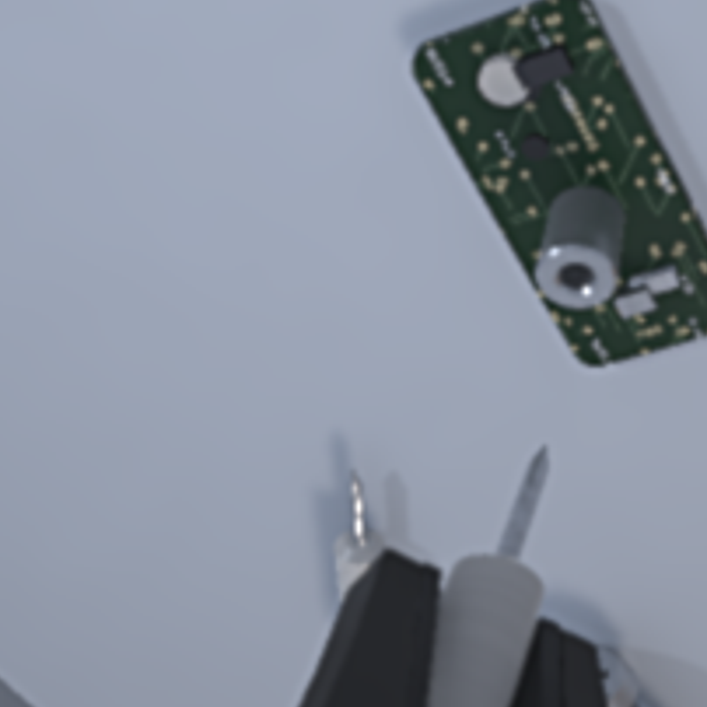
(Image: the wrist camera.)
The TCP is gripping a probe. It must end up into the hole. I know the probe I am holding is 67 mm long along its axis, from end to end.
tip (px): (545, 446)
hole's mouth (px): (576, 278)
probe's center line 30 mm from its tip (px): (478, 635)
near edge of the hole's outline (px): (578, 264)
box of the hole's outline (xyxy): [557, 264, 594, 292]

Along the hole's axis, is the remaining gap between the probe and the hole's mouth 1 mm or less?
no
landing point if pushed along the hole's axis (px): (578, 266)

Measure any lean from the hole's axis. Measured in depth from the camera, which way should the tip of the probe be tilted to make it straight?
Toward the camera

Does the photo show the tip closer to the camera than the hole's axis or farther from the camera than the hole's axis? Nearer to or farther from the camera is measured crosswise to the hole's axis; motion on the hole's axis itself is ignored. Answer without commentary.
closer

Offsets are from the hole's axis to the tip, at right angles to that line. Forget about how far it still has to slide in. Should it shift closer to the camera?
No

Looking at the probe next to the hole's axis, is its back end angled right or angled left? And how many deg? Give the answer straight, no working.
left, 5°

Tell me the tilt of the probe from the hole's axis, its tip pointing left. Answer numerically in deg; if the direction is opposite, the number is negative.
-5
